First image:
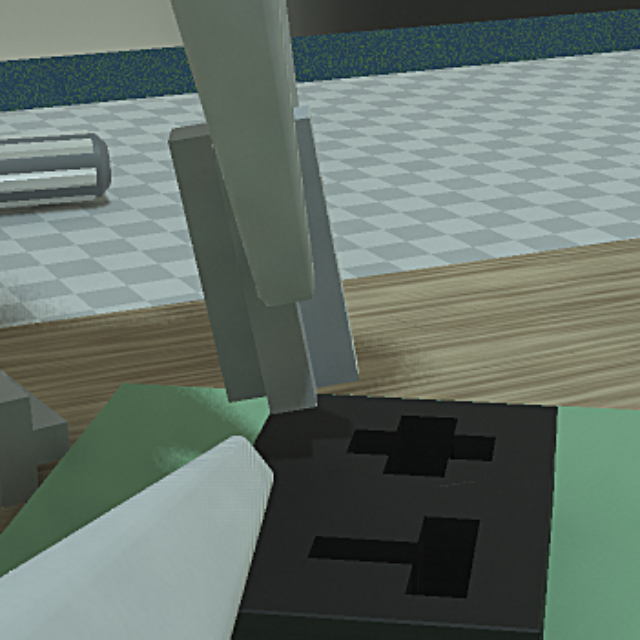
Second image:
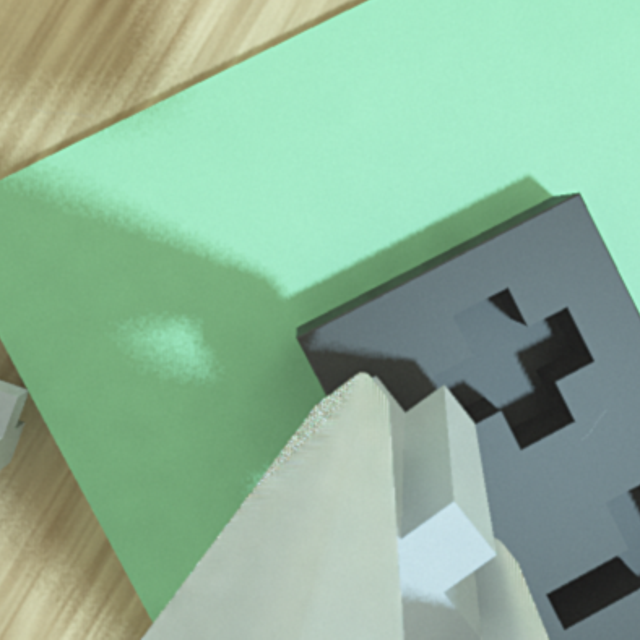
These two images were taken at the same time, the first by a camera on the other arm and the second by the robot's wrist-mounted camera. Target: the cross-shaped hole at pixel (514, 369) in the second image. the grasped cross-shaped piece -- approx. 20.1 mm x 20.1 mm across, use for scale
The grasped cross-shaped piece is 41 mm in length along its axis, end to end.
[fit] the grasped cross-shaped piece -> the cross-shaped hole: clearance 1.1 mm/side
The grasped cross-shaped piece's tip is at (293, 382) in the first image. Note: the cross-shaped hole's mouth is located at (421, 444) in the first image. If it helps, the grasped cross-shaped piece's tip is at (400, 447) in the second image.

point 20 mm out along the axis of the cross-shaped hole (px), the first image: (423, 323)
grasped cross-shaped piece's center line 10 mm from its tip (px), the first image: (281, 323)
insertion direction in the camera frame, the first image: [-0.01, 0.93, 0.38]
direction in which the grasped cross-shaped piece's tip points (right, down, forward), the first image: [0.15, 0.89, 0.43]
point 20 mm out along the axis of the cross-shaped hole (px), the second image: (544, 388)
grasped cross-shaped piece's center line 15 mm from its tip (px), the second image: (398, 488)
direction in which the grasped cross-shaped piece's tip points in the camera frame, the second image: [0.00, -0.16, 0.99]
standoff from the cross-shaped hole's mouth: 0.0095 m
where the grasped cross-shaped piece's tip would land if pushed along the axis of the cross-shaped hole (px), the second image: (394, 434)
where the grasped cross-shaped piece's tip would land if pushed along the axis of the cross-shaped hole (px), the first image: (295, 438)
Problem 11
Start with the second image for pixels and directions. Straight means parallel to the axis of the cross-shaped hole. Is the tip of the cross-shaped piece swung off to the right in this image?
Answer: Yes.
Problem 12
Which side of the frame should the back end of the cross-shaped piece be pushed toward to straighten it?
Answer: Right
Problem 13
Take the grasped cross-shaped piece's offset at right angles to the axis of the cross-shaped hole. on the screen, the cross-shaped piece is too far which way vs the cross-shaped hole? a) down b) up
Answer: a
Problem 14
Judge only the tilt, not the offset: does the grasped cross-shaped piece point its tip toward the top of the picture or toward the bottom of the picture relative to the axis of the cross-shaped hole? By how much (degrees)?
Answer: 8 deg up
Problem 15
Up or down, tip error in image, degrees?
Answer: Up 8°
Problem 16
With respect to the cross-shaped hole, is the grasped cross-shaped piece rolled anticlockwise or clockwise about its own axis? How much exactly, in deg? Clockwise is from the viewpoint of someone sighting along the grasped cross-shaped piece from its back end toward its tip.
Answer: 11 deg anticlockwise
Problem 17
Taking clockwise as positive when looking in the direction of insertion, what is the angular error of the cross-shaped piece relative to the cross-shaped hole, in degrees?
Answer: -11°
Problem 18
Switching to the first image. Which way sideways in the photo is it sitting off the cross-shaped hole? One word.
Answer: left
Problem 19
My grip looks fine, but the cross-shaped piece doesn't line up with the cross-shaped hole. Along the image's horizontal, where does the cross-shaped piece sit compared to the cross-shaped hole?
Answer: To the left of it.
